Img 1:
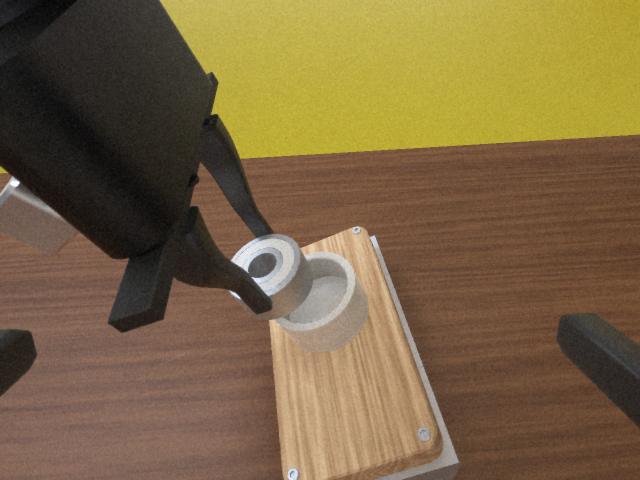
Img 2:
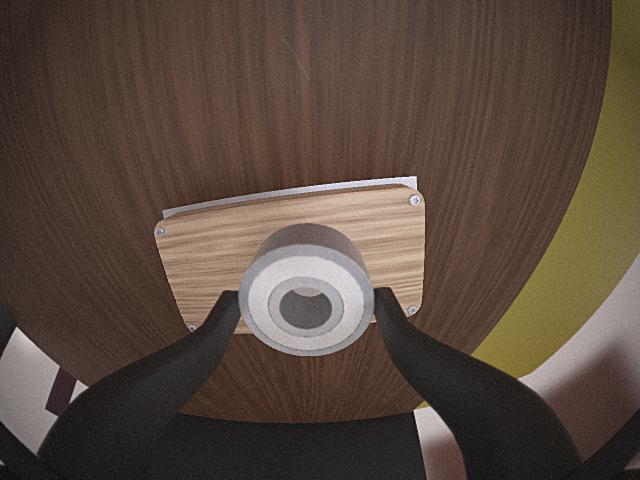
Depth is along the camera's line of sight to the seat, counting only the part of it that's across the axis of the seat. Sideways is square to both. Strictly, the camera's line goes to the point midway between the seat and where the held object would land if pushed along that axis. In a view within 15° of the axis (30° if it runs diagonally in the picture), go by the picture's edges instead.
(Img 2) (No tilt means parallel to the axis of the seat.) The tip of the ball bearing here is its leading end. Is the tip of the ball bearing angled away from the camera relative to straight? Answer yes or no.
no
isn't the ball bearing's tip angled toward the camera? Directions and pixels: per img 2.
yes
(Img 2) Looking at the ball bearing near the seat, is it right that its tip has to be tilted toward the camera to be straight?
No
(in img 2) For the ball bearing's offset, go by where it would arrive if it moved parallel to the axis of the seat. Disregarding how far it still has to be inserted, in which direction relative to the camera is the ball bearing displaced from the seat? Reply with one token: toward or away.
toward
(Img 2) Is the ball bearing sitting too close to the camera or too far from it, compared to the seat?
Too close
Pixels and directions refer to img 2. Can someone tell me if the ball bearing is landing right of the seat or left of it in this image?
It's landing left of it.
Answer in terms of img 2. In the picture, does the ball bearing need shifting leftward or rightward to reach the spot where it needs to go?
It needs shifting rightward.
